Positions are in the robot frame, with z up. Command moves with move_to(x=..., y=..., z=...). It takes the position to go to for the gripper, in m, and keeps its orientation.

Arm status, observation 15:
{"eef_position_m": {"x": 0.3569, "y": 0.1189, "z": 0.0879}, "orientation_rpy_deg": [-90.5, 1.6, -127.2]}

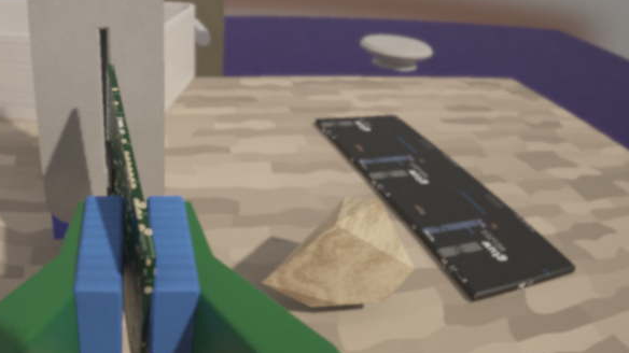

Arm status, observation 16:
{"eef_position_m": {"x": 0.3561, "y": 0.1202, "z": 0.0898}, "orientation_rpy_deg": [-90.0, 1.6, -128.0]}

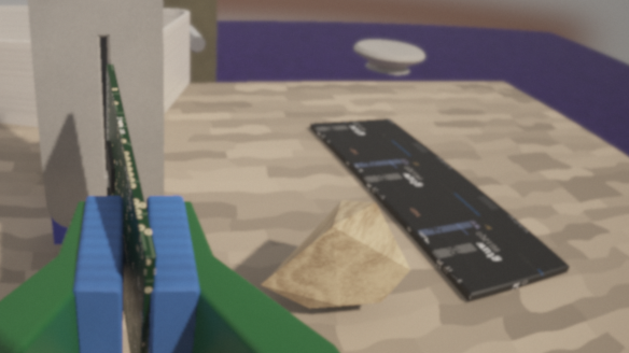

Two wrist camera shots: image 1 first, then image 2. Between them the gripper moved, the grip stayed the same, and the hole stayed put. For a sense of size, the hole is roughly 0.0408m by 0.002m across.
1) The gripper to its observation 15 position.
move_to(x=0.3569, y=0.1189, z=0.0879)
